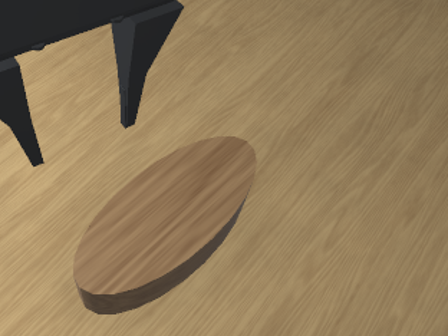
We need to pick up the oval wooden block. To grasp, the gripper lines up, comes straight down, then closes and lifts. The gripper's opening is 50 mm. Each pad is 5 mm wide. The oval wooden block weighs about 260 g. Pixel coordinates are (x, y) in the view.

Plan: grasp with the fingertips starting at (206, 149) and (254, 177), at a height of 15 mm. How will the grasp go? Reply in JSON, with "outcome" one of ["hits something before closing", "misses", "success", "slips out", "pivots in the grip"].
{"outcome": "slips out"}
